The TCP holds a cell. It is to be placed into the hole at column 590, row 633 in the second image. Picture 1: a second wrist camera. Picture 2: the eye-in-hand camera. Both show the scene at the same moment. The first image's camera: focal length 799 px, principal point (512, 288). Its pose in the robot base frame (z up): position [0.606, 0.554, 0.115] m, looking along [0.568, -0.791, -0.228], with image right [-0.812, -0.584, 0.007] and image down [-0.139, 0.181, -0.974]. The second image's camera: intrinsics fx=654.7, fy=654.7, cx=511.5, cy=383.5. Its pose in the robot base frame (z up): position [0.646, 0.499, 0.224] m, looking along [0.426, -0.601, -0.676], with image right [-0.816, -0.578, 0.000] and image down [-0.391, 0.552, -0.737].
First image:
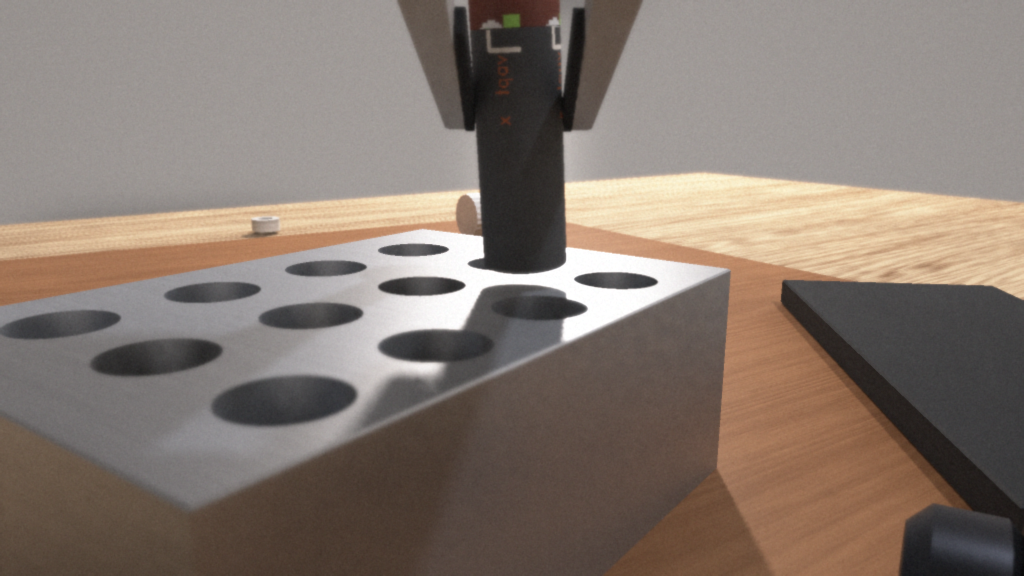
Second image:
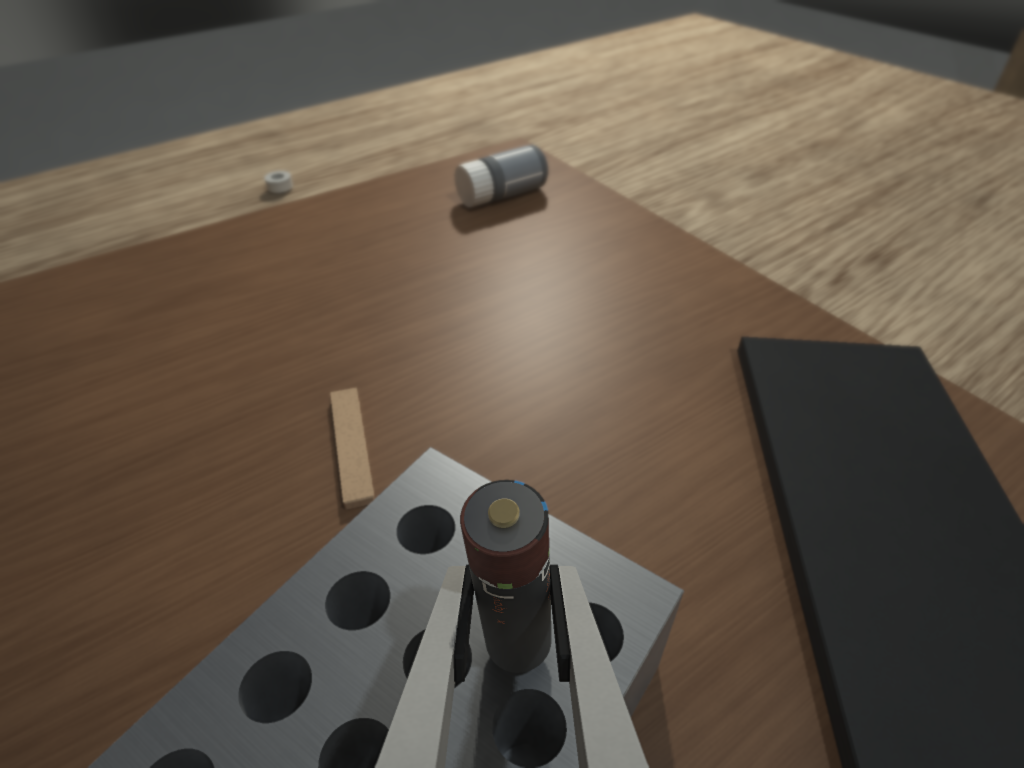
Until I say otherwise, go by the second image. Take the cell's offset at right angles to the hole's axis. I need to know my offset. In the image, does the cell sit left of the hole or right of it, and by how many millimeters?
Left of it, 15.4 mm

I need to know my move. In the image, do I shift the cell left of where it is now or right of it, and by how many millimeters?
Right of it, 15.4 mm

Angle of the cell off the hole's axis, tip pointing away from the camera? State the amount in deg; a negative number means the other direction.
4.7

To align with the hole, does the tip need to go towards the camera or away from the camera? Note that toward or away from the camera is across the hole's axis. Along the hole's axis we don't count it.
Away
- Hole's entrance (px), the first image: (615, 280)
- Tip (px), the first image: (525, 264)
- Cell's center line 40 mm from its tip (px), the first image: (514, 19)
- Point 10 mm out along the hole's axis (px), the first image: (617, 223)
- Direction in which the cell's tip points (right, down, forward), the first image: [0.05, 0.95, 0.30]
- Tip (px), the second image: (518, 639)
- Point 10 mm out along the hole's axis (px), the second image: (593, 610)
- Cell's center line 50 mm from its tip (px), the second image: (504, 515)
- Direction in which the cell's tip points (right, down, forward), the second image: [0.05, 0.68, 0.73]
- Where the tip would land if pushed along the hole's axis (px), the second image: (518, 646)
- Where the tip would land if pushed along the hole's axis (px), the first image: (525, 283)

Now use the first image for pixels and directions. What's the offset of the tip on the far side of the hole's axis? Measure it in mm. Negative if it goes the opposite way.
-4.1

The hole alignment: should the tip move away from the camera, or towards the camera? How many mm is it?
Away, 4.1 mm
